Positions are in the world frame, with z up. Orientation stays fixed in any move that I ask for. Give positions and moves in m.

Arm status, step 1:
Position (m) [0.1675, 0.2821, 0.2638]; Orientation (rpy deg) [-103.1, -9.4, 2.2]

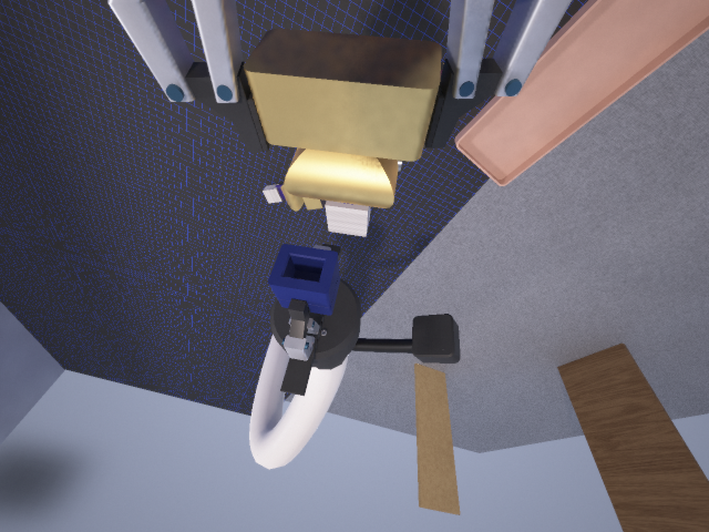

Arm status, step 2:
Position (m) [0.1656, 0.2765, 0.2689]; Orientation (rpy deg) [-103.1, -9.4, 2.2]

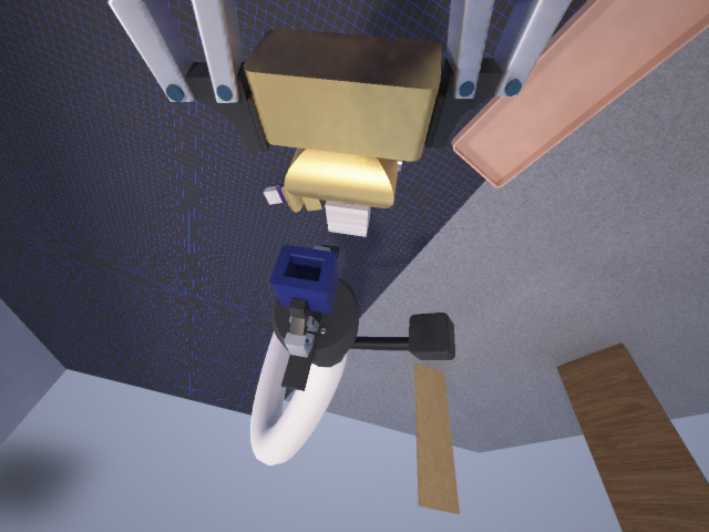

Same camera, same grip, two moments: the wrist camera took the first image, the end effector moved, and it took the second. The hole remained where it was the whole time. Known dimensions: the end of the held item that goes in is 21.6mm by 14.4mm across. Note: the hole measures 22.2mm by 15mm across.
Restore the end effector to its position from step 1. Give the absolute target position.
[0.1675, 0.2821, 0.2638]
